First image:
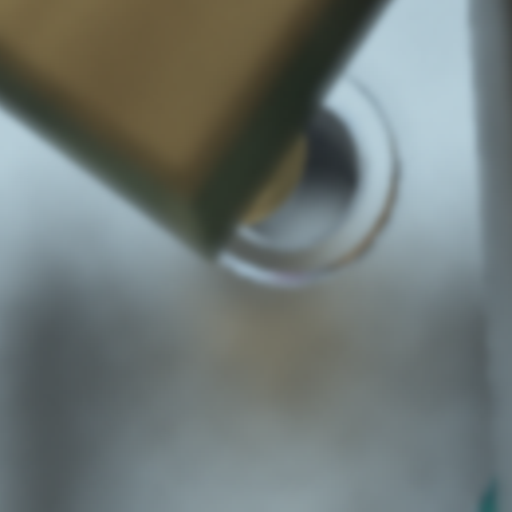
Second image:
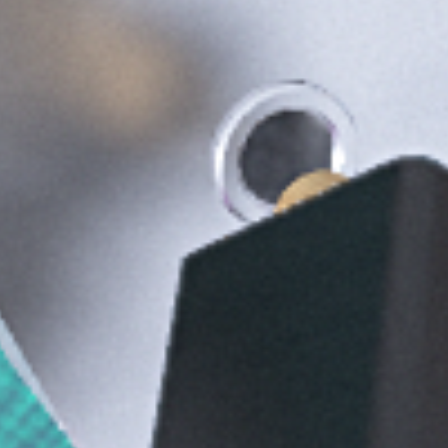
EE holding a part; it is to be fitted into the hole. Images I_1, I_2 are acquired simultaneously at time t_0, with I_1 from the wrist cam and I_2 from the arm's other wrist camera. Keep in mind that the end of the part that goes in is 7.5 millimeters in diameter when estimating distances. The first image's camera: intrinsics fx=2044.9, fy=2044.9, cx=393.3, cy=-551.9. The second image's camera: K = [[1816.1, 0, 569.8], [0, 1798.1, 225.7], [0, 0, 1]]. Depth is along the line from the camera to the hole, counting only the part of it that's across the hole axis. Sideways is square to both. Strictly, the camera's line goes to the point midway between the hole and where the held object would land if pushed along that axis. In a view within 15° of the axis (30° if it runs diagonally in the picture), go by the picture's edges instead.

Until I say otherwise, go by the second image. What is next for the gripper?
Shift the part 0.0022 m up in the image and 0.0021 m farther from the camera. Then slide it straight in.
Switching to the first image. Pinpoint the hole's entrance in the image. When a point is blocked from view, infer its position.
[289, 165]
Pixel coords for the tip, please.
[234, 155]
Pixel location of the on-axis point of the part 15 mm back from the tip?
[212, 78]
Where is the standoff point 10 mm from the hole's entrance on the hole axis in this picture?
[281, 122]
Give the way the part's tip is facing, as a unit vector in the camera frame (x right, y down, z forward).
[0.00, 0.53, 0.85]
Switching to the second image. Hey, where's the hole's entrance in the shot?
[290, 160]
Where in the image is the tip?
[314, 214]
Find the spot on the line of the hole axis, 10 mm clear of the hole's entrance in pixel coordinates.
[346, 201]
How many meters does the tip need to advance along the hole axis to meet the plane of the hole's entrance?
0.0109 m
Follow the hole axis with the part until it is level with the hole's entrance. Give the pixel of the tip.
[255, 168]
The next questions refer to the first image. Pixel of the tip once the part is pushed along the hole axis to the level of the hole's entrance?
[247, 199]
